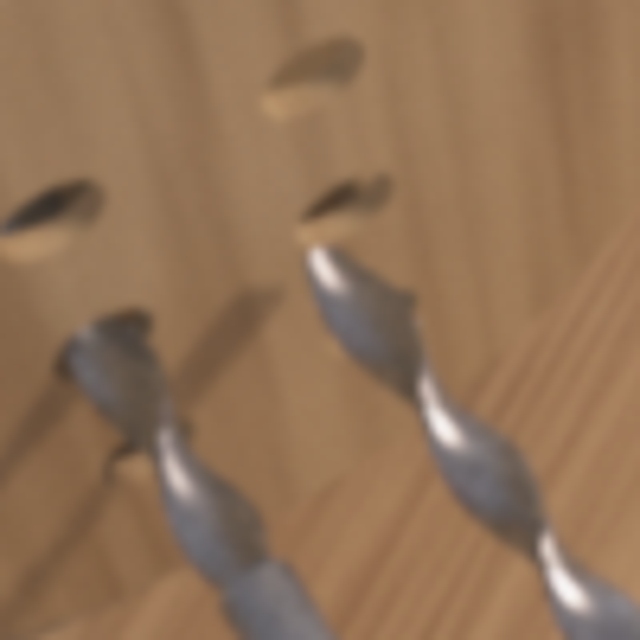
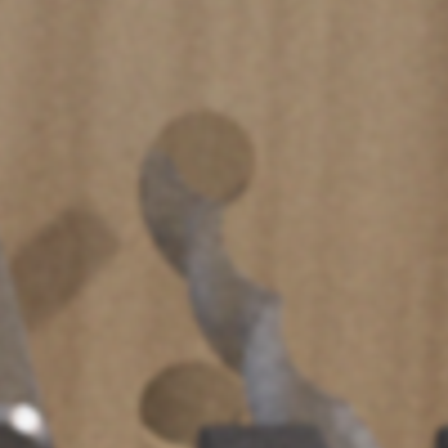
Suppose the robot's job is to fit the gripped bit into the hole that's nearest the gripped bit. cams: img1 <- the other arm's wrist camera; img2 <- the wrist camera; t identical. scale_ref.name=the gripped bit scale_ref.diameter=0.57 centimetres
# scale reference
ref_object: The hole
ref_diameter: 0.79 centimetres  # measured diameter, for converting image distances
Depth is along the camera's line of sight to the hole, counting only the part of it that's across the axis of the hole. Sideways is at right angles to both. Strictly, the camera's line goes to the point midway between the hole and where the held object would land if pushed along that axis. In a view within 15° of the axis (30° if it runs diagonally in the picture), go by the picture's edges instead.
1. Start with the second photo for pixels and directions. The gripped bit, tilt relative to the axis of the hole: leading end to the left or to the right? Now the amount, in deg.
1 deg left
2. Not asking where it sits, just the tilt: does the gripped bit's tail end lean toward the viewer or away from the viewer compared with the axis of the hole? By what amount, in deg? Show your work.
Leading end at (164, 181)
30 mm back along its center line: (277, 376)
If it were straight, that would be at (244, 337)
The difference has a component of 50.8 px away from the viewer
At about 15.96 px/mm, that's 50.8 / 15.96 = 3.2 mm
Its tail end leans asin(3.2 / 30) = 6° that way, so its leading end points toward the viewer
Final answer: 6 deg away
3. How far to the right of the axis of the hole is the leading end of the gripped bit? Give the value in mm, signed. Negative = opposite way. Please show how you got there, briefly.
Leading end at (164, 181), hole at (202, 161)
Gap along the axis ≈ 2.2 mm
Pushed straight in, it lands at (159, 172)
Its miss has a component of 42.9 px to the left
Scale that way ≈ 13.63 px/mm
Offset = 42.9 / 13.63 = 3.1 mm
Final answer: -3.1
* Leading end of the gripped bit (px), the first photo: (324, 259)
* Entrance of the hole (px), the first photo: (345, 209)
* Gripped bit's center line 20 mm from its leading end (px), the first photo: (487, 474)
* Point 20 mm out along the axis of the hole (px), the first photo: (491, 423)
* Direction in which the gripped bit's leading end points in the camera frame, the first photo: [-0.62, -0.74, 0.28]
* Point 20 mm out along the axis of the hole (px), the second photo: (257, 254)
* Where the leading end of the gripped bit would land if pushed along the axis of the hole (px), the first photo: (309, 236)
